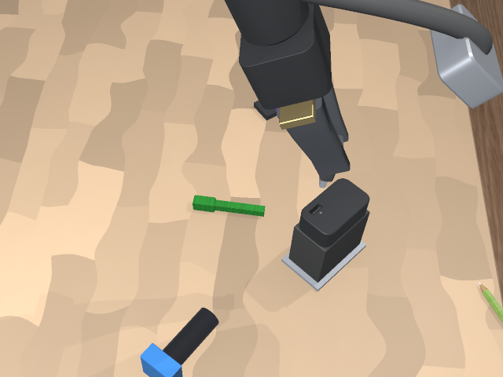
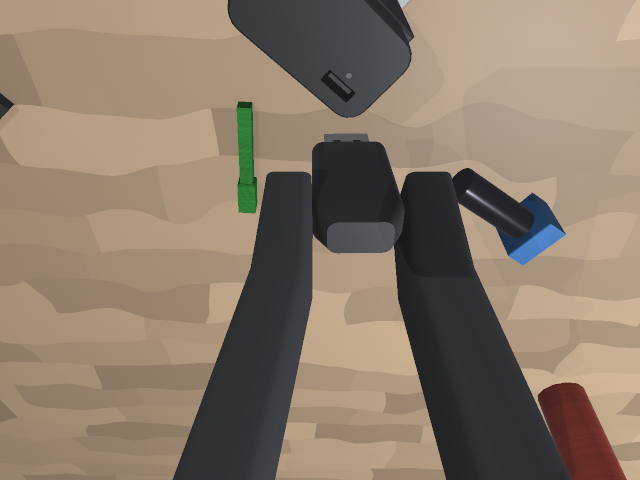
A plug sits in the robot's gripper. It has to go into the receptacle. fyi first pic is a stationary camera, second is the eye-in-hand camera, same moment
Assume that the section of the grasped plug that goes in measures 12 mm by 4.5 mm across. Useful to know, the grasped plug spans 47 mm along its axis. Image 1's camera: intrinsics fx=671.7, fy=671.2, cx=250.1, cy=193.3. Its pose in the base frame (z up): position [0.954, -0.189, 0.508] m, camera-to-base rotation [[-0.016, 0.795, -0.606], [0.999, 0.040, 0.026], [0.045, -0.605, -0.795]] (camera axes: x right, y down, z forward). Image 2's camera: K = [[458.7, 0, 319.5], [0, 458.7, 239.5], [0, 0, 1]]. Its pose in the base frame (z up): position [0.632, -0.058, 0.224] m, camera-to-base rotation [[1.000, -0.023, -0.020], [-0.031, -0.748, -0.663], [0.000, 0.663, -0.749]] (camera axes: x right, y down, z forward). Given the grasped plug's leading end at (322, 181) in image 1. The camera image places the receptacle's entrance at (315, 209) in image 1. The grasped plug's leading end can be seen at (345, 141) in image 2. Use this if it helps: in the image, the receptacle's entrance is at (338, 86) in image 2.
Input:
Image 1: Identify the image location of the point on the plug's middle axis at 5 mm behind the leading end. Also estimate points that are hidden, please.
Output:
(323, 177)
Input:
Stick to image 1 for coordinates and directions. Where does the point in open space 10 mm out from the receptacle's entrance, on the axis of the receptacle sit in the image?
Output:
(317, 201)
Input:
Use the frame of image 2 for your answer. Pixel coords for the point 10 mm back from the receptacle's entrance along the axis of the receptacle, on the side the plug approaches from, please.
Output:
(339, 99)
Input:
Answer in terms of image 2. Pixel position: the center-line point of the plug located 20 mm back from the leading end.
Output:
(350, 173)
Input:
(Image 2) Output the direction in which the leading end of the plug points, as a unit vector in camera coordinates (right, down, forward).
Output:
[-0.02, -0.57, 0.82]
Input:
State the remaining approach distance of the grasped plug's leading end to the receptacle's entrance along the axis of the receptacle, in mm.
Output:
37 mm
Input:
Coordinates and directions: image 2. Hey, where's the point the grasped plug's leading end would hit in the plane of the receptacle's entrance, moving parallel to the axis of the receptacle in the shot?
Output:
(340, 86)
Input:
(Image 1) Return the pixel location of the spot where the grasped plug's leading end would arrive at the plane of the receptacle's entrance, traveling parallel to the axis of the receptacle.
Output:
(316, 210)
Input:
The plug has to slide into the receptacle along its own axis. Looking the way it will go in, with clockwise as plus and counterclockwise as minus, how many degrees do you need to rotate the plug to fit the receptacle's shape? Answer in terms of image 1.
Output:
+42°
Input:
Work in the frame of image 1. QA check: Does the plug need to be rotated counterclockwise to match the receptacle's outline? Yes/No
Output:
No
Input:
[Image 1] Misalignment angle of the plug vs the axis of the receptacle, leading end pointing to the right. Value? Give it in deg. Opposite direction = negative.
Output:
-7
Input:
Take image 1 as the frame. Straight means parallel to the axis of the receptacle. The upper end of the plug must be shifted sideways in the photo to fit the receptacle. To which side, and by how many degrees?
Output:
Left, 7°
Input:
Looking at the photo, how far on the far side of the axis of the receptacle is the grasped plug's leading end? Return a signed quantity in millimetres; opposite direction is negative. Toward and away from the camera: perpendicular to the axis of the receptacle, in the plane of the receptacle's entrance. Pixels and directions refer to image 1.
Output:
-1
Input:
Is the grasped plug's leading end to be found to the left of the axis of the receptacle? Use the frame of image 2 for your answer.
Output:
no
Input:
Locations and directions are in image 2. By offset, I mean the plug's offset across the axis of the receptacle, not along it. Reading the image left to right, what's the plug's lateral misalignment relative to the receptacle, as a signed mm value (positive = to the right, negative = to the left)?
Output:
+1 mm
